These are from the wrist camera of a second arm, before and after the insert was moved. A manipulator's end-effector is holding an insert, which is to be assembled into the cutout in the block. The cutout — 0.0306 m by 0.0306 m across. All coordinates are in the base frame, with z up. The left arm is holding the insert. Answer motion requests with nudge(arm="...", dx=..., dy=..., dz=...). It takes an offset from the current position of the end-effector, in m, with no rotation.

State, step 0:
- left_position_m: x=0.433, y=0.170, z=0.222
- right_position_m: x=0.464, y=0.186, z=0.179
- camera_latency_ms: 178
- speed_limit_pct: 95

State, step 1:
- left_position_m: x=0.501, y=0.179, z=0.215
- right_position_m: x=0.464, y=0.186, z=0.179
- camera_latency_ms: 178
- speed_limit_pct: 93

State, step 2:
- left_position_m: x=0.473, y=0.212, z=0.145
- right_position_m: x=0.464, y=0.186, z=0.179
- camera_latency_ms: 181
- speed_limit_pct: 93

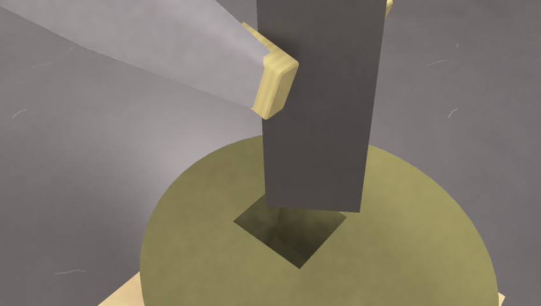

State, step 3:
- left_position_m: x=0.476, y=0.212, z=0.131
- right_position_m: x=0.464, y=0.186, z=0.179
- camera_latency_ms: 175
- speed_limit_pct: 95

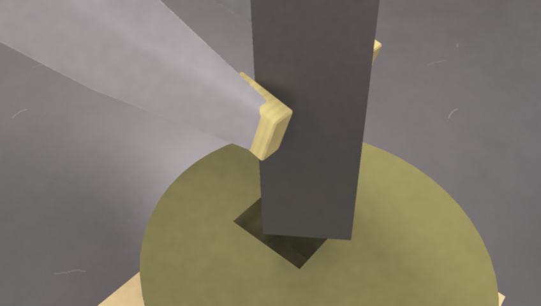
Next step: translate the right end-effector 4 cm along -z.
nudge(arm="right", dx=0.000, dy=0.000, dz=-0.040)

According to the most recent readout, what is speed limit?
95%
